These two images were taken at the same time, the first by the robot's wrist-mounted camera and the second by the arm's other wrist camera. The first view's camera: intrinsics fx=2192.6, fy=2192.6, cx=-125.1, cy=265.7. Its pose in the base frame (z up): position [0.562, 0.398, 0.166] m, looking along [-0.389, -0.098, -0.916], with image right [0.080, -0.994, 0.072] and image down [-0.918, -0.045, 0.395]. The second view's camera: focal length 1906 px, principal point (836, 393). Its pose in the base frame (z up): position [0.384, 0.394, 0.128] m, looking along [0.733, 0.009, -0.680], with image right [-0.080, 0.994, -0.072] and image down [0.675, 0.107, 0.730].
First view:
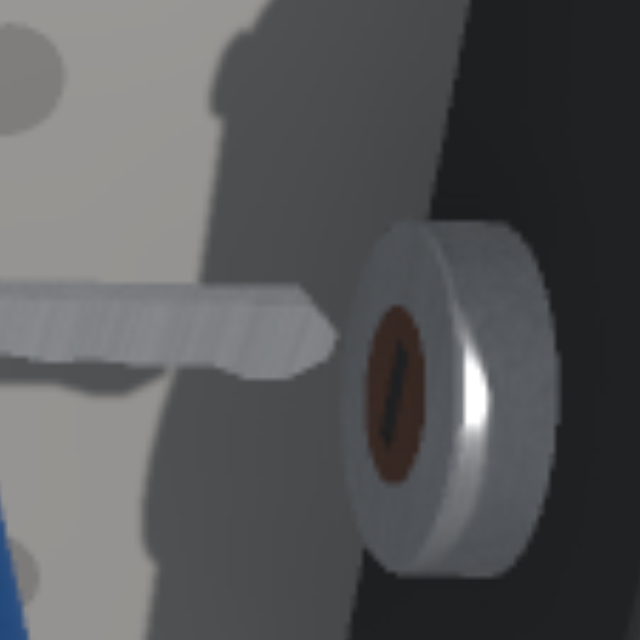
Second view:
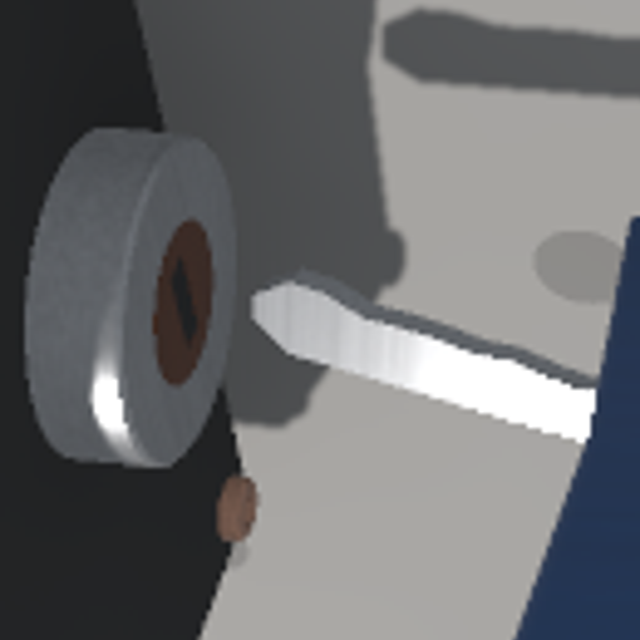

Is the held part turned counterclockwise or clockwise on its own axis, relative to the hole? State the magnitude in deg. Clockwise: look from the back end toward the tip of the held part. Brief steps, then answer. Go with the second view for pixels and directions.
Across its tip, its midline runs from (259, 310) to (260, 288)
Matched to the hole, that would run from (260, 308) to (258, 289)
So it's rolled about 12° clockwise
=> clockwise, 12°
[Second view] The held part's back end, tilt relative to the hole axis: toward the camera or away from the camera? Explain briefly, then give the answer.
If it were straight, the held part would be seen about 74° from end-on
It's seen about 69° from end-on
Its back end leans 74 - 69 = 5° toward the camera, so its tip points away from the camera
=> toward
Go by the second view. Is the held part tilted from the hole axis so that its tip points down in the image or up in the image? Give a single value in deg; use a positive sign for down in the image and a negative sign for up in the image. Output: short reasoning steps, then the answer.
Tip at (259, 299)
20 mm back along its center line: (492, 367)
If it were straight, that would be at (504, 325)
The difference has a component of 43.2 px down in the image
At about 12.35 px/mm, that's 43.2 / 12.35 = 3.5 mm
Its back end leans asin(3.5 / 20) = 10° that way, so its tip points up in the image
=> -10
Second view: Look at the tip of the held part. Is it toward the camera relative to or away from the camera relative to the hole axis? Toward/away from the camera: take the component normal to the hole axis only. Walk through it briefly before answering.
The second view: tip at (259, 299), hole at (184, 303)
The first view: tip at (327, 336), hole at (394, 395)
Let g be the gap along the axis, d the offset away from the second view's camera, and s the offset downward in the second view
s ≈ -1.0 mm
In the second view it looks 5.7 mm out along the axis: 0.95 g + 0.32 d = 5.7
In the first view it looks -4.2 mm across the axis (down is positive): -0.95 d - 0.3 s = -4.2
Solving: g = 4.4 mm, d = 4.7 mm
=> away
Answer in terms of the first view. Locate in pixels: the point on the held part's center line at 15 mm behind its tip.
(142, 332)
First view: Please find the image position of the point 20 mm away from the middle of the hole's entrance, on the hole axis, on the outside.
(128, 384)
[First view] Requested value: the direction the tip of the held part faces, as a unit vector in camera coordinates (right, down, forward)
[0.96, 0.03, 0.29]
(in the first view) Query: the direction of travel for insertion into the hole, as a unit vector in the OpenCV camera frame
[0.99, 0.04, 0.10]
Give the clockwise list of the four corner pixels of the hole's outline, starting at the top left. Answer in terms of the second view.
(181, 254), (198, 325), (187, 350), (169, 279)
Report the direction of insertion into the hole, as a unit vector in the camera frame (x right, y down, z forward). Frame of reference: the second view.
[-0.99, -0.11, -0.01]
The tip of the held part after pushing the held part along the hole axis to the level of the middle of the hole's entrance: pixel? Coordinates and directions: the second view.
(204, 293)
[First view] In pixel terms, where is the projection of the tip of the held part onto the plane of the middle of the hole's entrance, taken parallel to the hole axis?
(385, 339)
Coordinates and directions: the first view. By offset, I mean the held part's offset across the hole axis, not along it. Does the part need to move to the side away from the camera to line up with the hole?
No
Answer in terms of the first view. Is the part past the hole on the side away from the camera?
Yes
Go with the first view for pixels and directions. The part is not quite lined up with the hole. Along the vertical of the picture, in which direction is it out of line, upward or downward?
Upward
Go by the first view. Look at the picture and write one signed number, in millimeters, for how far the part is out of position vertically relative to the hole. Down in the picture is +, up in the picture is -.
-4.1 mm
